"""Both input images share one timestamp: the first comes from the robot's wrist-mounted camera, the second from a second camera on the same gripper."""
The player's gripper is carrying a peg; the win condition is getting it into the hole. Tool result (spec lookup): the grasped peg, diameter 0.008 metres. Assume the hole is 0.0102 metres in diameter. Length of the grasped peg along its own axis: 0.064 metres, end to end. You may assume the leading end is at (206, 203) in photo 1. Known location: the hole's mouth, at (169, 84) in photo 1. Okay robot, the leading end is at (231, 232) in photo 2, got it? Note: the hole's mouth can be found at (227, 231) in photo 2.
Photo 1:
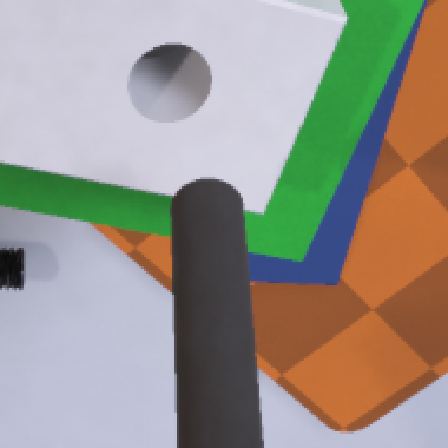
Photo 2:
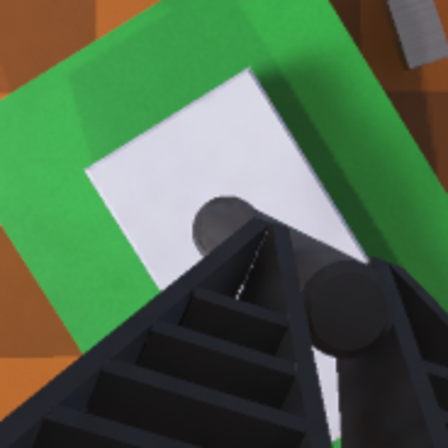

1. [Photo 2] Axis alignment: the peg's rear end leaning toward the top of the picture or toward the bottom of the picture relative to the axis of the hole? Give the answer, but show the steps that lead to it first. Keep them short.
Leading end at (231, 232)
50 mm back along its center line: (312, 286)
If it were straight, that would be at (236, 257)
The difference has a component of 30.0 px toward the bottom of the picture
At about 11.15 px/mm, that's 30.0 / 11.15 = 2.7 mm
Its rear end leans asin(2.7 / 50) = 3° that way, so its leading end points toward the top of the picture
Final answer: down

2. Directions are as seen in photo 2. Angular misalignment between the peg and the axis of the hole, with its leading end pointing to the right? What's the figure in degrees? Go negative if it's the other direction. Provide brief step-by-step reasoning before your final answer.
Leading end at (231, 232)
50 mm back along its center line: (312, 286)
If it were straight, that would be at (236, 257)
The difference has a component of 76.6 px to the right
At about 11.17 px/mm, that's 76.6 / 11.17 = 6.9 mm
Its rear end leans asin(6.9 / 50) = 8° that way, so its leading end points to the left
Final answer: -8

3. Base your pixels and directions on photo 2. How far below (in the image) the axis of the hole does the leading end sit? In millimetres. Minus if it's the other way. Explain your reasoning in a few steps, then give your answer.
Leading end at (231, 232), hole at (227, 231)
Gap along the axis ≈ 23.3 mm
Pushed straight in, it lands at (229, 224)
Its miss has a component of 6.3 px toward the top of the picture
Scale that way ≈ 6.94 px/mm
Offset = 6.3 / 6.94 = 0.9 mm
Final answer: -0.9
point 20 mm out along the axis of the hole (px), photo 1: (198, 179)
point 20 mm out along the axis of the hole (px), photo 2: (228, 237)
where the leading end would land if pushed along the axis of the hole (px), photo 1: (172, 90)

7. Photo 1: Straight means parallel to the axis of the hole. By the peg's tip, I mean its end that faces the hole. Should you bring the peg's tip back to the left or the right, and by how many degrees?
The left, 8°
